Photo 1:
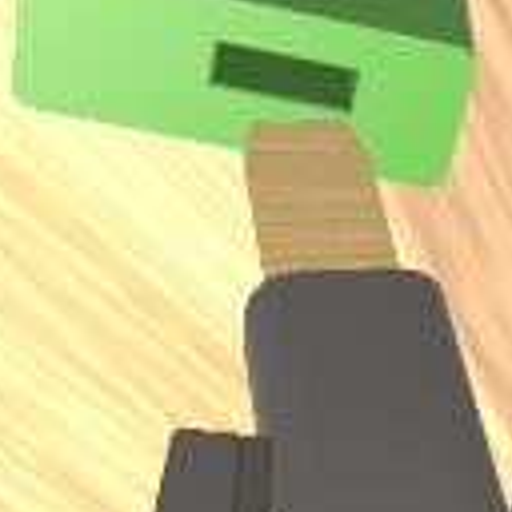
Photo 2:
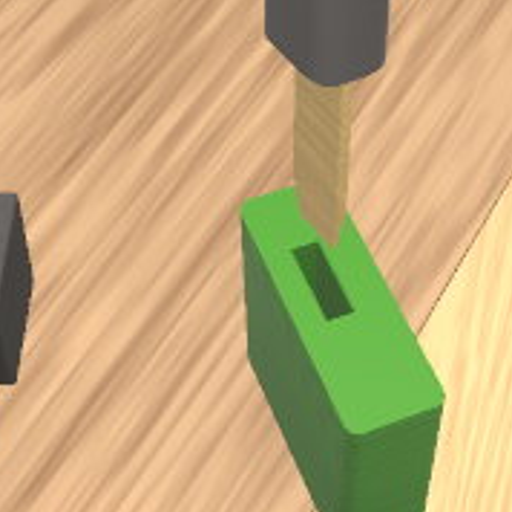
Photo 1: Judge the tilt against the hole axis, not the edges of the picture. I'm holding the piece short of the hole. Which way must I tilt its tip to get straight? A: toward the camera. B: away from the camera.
B
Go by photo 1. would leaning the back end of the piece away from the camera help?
no
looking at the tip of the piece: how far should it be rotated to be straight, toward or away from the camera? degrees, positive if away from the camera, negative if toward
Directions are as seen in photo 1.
+6°
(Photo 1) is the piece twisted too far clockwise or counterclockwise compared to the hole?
counterclockwise
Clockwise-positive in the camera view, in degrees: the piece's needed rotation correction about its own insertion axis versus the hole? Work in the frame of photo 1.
9°
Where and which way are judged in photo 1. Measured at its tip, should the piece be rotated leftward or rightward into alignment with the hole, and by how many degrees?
Rightward, 9°
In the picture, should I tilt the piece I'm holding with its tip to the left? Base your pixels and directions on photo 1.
No
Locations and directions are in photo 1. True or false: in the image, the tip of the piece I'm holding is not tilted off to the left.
False
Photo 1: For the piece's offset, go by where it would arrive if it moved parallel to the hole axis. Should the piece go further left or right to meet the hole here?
left
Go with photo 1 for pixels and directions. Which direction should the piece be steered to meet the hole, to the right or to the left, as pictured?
It should be steered to the left.
